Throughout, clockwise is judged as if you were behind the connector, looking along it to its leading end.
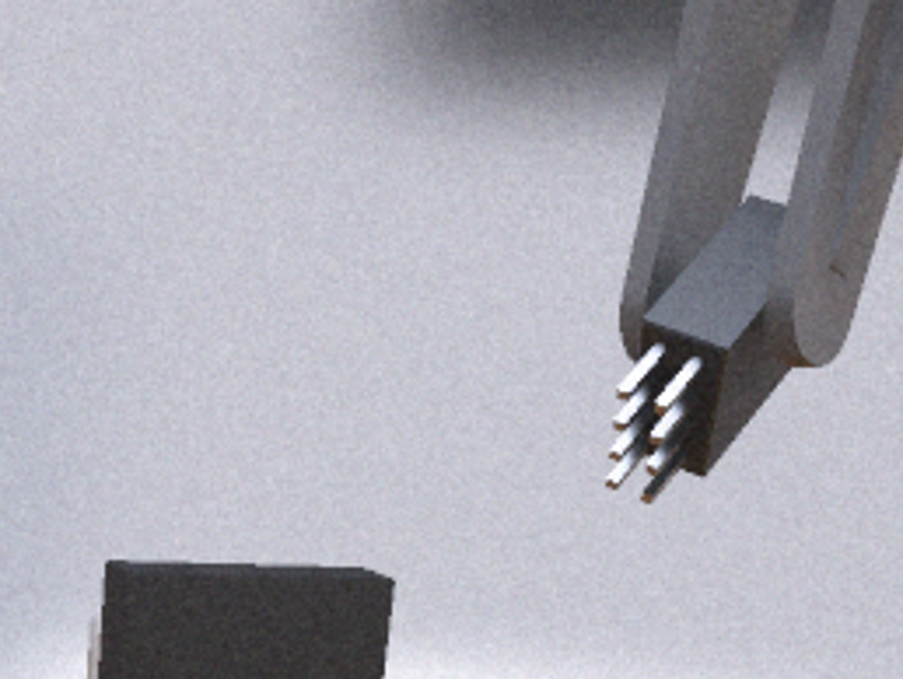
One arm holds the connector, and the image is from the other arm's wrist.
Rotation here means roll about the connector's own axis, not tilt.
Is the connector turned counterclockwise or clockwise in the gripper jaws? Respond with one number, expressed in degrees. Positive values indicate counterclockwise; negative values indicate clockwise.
24
